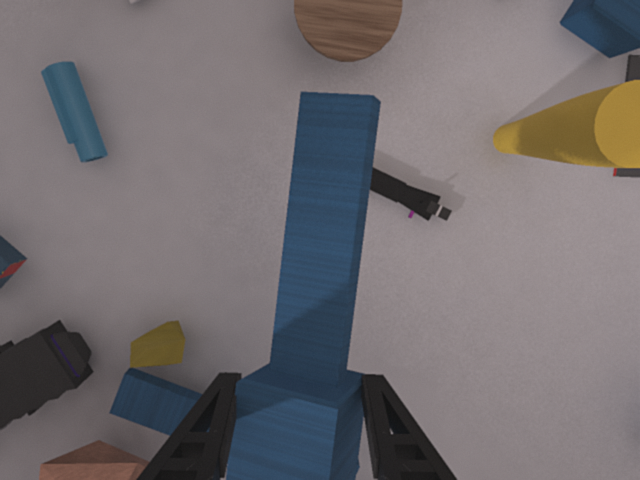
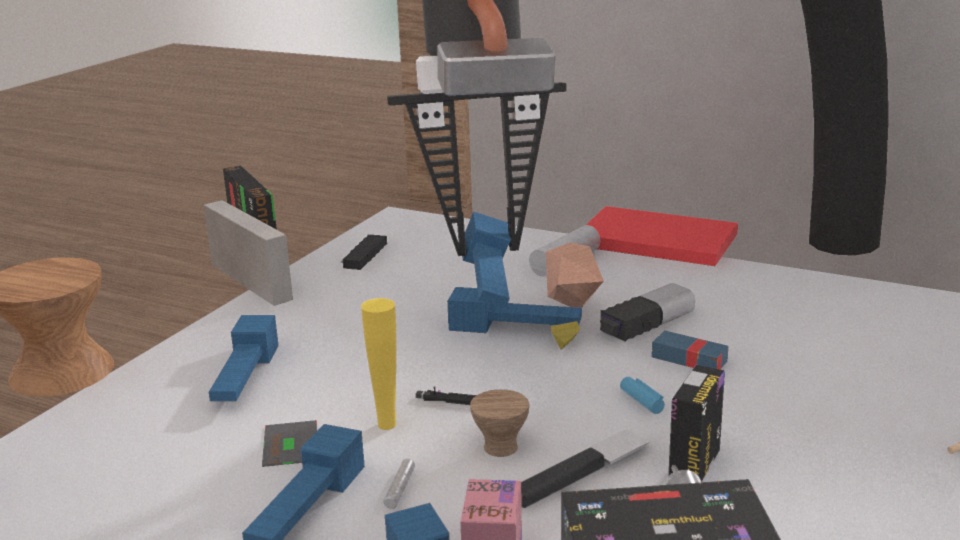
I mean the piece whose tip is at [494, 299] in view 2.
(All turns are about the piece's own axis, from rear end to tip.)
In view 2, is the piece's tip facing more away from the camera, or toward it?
toward

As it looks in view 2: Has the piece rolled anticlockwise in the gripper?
no

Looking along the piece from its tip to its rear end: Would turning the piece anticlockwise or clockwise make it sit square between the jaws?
anticlockwise

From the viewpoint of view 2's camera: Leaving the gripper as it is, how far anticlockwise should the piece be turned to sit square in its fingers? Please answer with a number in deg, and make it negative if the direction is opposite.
+22
